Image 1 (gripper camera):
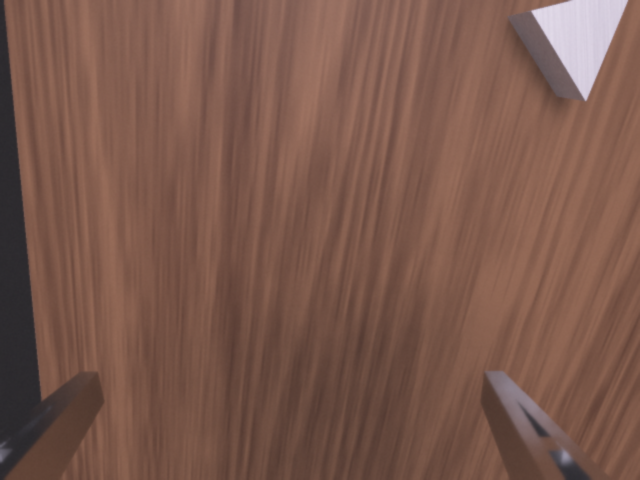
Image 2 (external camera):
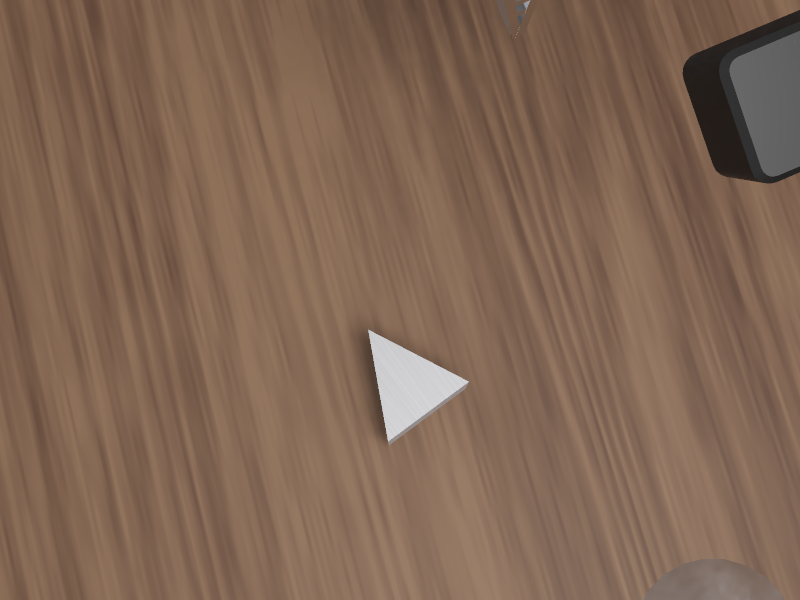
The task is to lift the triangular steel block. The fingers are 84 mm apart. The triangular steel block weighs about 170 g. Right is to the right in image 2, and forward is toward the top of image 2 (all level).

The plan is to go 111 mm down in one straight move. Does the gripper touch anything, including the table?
No.
